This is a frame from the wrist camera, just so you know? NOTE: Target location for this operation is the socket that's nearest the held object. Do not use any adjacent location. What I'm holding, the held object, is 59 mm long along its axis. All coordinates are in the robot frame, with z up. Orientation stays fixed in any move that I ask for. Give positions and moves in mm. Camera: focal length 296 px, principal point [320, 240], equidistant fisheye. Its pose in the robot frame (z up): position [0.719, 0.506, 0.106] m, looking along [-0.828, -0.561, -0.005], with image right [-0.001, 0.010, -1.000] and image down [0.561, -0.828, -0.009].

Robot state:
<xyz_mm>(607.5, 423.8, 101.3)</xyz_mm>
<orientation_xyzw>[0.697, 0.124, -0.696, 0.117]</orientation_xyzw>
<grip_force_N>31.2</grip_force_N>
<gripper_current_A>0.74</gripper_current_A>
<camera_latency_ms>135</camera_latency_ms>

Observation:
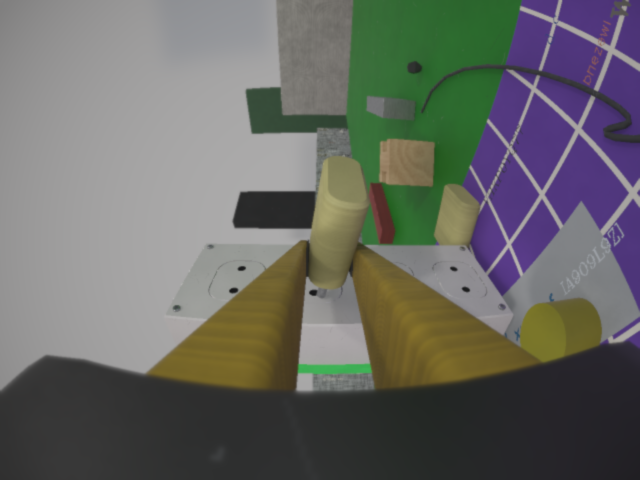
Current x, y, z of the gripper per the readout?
(607.5, 423.8, 101.3)
